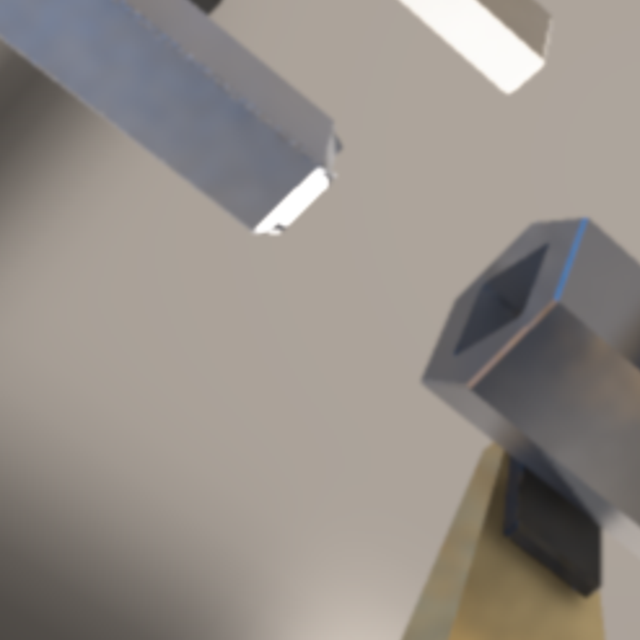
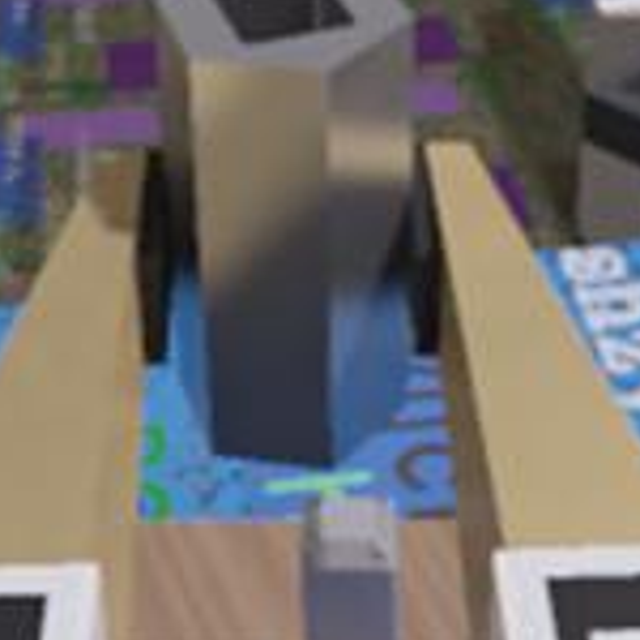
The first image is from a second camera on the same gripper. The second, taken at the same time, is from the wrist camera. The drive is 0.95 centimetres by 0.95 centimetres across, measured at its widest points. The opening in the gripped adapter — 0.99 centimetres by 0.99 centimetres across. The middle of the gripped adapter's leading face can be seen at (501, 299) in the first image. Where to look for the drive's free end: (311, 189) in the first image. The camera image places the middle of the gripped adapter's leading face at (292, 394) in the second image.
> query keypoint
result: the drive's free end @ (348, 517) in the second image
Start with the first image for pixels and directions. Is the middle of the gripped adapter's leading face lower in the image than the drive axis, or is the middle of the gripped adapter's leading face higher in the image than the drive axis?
Higher

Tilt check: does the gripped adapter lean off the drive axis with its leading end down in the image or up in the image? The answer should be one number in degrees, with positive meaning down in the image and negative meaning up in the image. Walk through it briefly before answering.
Leading end at (501, 299)
10 mm back along its center line: (579, 364)
If it were straight, that would be at (580, 362)
The difference has a component of 2.0 px down in the image
At about 10.87 px/mm, that's 2.0 / 10.87 = 0.2 mm
Its rear end leans asin(0.2 / 10) = 1° that way, so its leading end points up in the image
Final answer: -1

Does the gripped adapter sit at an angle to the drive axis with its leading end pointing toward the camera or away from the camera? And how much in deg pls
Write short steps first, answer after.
Leading end at (501, 299)
10 mm back along its center line: (579, 364)
If it were straight, that would be at (580, 362)
The difference has a component of 0.5 px toward the camera
At about 4.34 px/mm, that's 0.5 / 4.34 = 0.1 mm
Its rear end leans asin(0.1 / 10) = 1° that way, so its leading end points away from the camera
Final answer: Away, 1 deg

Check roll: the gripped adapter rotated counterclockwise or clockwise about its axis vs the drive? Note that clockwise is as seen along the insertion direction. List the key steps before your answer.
Across its leading end, its midline runs from (436, 339) to (571, 255)
Matched to the drive, that would run from (429, 362) to (575, 233)
So it's rolled about 21° counterclockwise
Final answer: Counterclockwise

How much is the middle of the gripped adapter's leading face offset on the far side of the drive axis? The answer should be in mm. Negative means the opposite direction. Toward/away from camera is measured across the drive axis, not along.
-5.3

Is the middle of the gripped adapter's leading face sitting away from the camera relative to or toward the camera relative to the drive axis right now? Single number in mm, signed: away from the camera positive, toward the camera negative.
-5.3
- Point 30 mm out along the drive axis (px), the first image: (553, 382)
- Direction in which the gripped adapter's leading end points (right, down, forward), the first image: [-0.68, -0.64, -0.35]
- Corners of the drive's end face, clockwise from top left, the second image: (310, 489), (386, 489), (387, 547), (308, 547)
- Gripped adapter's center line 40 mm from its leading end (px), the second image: (282, 17)
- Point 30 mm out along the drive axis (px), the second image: (343, 270)
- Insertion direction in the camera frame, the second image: [0.02, 0.90, 0.44]
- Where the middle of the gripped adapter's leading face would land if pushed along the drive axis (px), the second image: (297, 544)
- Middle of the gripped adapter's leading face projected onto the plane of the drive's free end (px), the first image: (344, 171)
